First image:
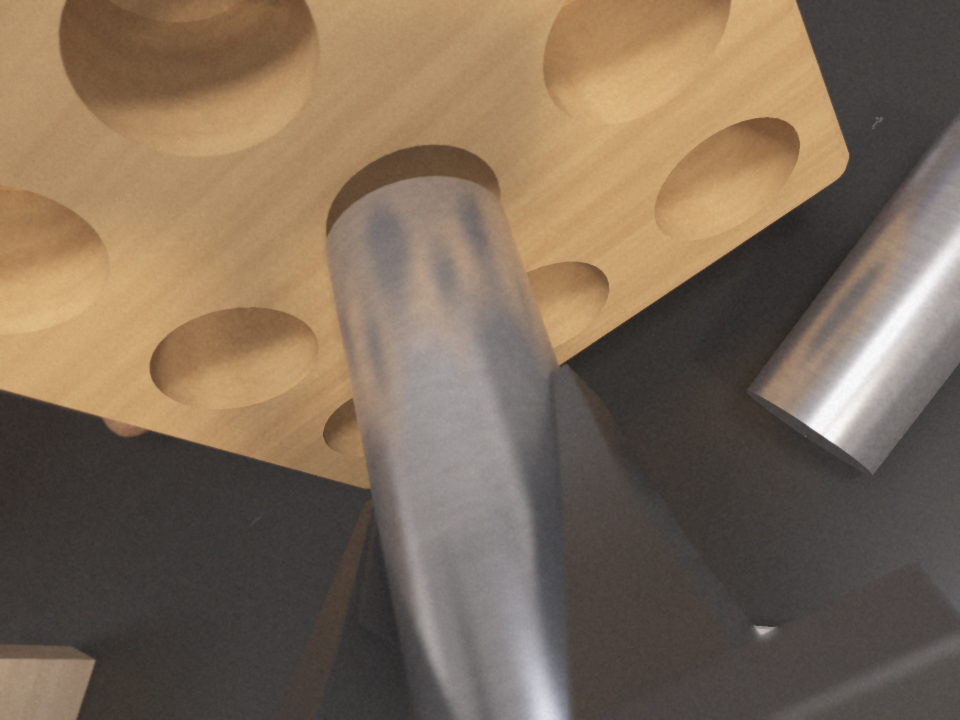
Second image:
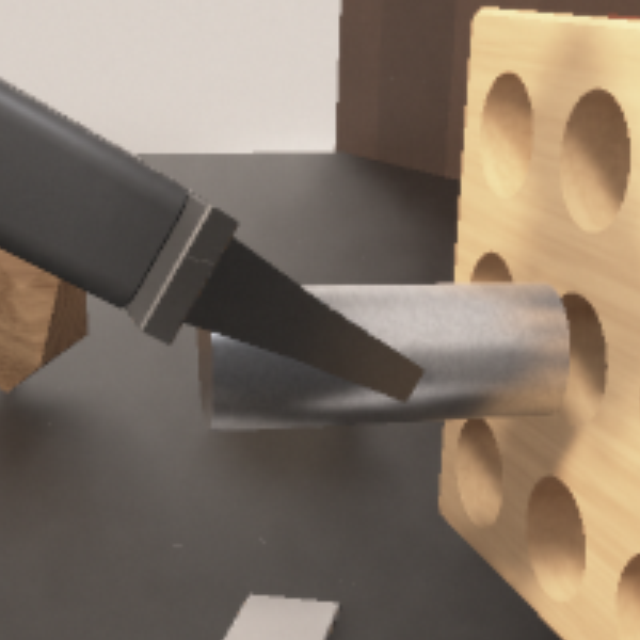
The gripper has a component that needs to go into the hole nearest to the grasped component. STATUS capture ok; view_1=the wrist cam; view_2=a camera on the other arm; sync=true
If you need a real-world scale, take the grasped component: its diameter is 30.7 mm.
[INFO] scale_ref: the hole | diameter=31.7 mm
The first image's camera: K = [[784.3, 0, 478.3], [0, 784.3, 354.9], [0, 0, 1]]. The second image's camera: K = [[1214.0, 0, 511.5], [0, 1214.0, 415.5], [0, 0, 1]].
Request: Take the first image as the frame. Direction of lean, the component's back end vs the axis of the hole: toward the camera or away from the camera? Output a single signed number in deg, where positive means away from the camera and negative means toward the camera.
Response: 3
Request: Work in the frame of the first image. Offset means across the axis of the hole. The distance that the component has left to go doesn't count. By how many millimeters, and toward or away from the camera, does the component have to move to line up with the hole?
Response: 2.6 mm away from the camera.
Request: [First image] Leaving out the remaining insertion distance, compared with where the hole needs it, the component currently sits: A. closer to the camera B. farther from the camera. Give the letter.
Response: A
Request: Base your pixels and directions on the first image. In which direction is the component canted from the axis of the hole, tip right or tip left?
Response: right
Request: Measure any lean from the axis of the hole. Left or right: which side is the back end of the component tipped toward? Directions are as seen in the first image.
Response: Left
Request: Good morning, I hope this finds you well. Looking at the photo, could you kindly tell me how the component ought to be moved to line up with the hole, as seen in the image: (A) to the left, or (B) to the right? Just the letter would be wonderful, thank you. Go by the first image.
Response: B
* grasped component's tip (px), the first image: (417, 242)
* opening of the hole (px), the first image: (415, 218)
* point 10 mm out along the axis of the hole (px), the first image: (432, 259)
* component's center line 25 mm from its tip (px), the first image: (452, 369)
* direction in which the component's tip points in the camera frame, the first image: [-0.25, -0.84, 0.49]
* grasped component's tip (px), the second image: (544, 349)
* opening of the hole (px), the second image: (573, 359)
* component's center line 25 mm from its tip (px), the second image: (441, 352)
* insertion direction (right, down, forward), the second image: [0.90, -0.07, 0.43]
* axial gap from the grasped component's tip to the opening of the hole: 7.8 mm
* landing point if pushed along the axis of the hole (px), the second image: (574, 347)
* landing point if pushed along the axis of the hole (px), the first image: (405, 211)
